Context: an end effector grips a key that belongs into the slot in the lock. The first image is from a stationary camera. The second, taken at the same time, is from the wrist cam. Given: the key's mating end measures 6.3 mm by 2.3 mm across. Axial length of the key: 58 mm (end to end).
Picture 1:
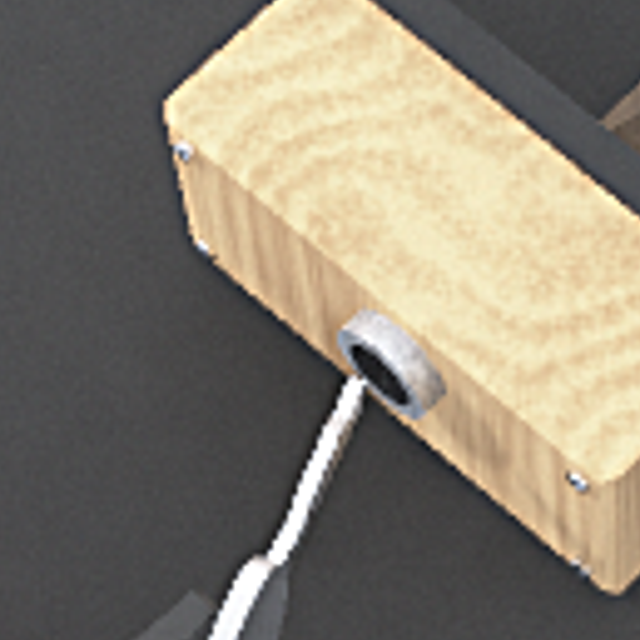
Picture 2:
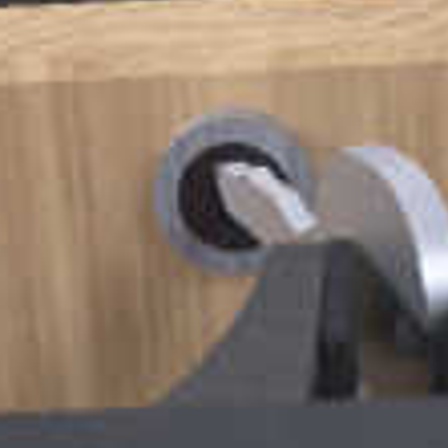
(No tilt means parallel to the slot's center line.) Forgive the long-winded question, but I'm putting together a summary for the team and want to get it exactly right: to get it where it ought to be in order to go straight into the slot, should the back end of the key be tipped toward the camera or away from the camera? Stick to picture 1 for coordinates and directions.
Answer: Away

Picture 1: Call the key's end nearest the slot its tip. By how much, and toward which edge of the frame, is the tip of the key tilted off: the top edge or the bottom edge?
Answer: 20.6° toward the top edge

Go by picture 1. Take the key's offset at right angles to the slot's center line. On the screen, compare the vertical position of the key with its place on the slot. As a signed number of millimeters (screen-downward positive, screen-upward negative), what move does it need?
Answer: +1 mm

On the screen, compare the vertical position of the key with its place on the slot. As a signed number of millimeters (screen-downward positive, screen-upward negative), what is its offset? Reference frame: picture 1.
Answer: -1 mm

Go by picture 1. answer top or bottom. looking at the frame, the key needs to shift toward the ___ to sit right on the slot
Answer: bottom

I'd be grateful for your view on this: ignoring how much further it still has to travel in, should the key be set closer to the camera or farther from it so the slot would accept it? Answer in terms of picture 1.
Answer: farther
